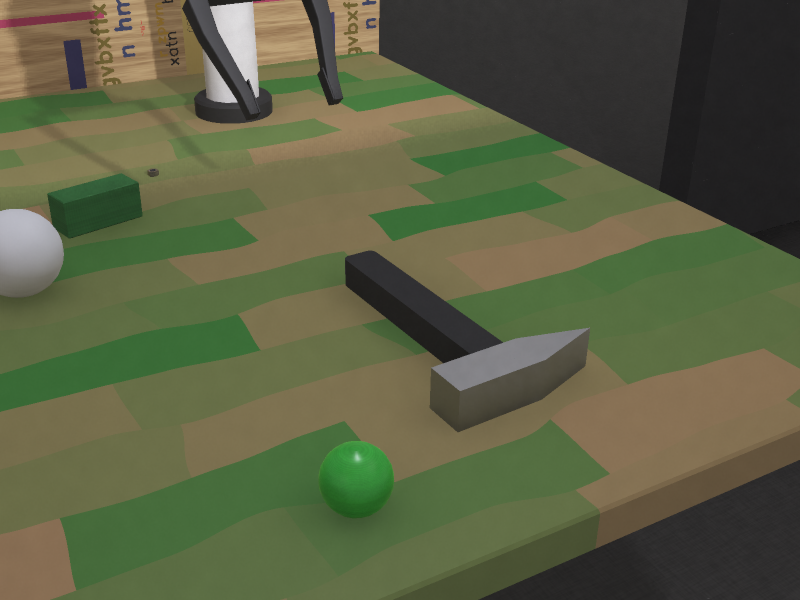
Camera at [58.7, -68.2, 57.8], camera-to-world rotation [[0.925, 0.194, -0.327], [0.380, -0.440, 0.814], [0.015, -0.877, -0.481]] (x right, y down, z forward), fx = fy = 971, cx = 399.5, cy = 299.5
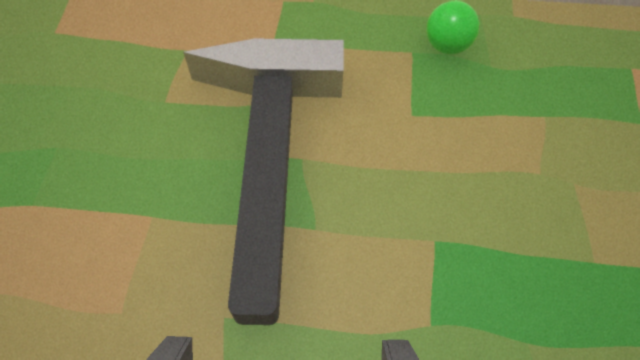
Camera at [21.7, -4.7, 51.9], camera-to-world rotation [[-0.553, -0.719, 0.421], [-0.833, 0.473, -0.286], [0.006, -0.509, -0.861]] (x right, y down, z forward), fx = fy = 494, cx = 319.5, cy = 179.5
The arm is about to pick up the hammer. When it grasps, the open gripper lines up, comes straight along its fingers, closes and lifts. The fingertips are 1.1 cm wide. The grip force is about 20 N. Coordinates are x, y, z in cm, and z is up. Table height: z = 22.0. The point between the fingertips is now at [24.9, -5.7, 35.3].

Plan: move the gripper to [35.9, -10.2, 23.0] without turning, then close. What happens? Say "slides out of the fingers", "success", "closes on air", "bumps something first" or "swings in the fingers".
swings in the fingers
